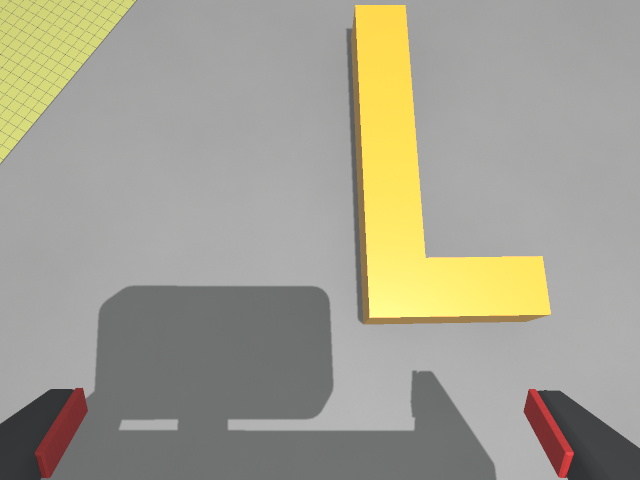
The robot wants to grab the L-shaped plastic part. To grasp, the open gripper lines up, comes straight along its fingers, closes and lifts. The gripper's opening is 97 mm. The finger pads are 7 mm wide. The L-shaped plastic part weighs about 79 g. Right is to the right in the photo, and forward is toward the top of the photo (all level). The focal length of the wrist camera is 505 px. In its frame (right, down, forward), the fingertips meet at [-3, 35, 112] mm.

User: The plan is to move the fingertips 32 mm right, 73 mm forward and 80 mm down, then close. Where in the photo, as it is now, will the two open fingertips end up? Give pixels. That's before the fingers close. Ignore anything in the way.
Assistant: [269, 207] and [502, 210]

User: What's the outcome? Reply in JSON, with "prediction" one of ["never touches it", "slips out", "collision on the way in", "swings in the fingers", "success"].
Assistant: {"prediction": "success"}
